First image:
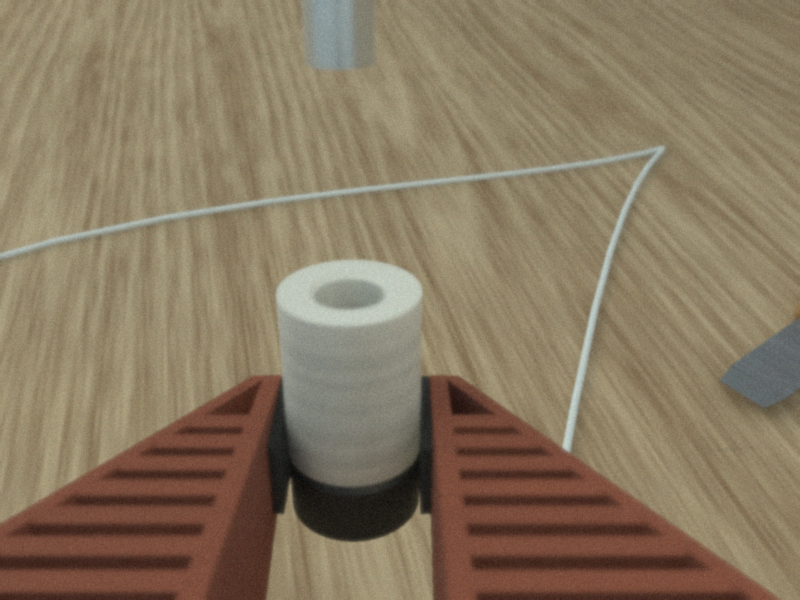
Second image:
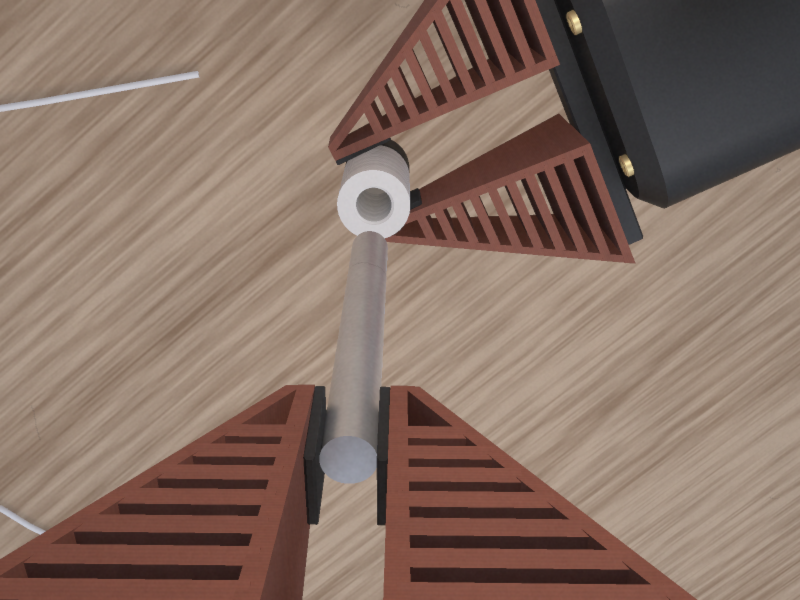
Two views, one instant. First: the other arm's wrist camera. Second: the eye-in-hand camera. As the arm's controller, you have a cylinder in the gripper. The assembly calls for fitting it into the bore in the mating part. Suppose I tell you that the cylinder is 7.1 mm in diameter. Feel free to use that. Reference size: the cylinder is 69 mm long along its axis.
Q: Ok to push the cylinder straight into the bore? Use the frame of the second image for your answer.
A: Yes. It's lined up and straight, so push it straight in.
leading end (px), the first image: (340, 62)
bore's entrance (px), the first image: (349, 290)
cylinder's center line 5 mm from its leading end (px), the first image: (338, 9)
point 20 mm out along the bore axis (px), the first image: (343, 116)
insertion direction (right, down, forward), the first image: [0.00, 0.89, 0.46]
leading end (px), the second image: (369, 247)
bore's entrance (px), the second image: (373, 205)
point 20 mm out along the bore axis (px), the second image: (370, 237)
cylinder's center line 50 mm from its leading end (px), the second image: (356, 378)
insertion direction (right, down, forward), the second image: [0.00, -0.43, 0.90]
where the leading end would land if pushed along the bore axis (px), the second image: (374, 206)
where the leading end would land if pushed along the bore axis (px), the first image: (348, 290)
